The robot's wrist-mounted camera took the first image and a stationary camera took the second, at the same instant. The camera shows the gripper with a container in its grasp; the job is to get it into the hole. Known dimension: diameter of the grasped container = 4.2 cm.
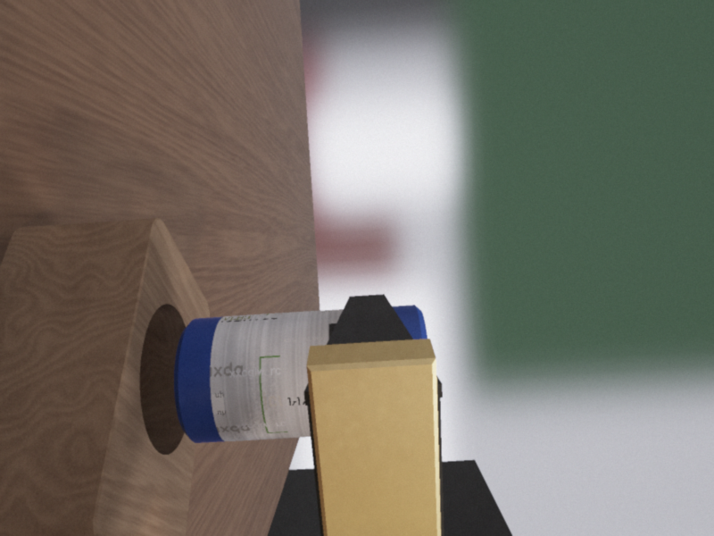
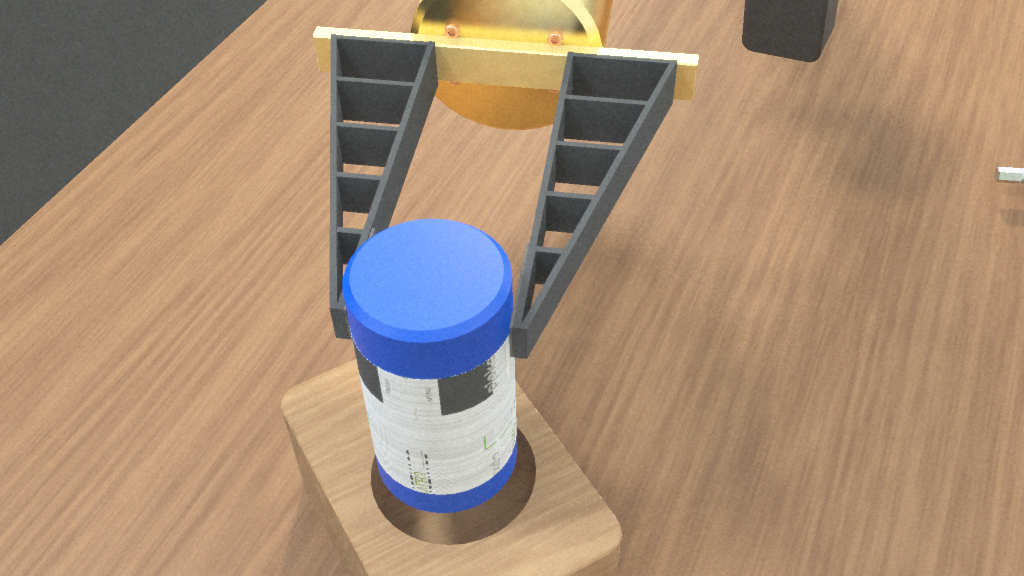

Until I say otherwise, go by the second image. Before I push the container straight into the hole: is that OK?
Yes. It's lined up and straight, so slide it straight in.
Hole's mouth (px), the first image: [169, 377]
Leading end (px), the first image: [192, 379]
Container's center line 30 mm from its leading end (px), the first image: [279, 374]
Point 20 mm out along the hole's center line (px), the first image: [227, 374]
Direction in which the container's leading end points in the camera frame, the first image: [-1.00, 0.06, 0.03]
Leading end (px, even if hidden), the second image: [447, 455]
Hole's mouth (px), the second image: [453, 470]
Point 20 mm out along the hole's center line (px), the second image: [449, 432]
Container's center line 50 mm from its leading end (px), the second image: [435, 349]
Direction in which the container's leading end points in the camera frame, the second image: [0.02, 0.68, 0.73]
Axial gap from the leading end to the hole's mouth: 7.9 mm
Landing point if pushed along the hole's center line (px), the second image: [449, 470]
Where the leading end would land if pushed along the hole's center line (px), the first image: [170, 381]
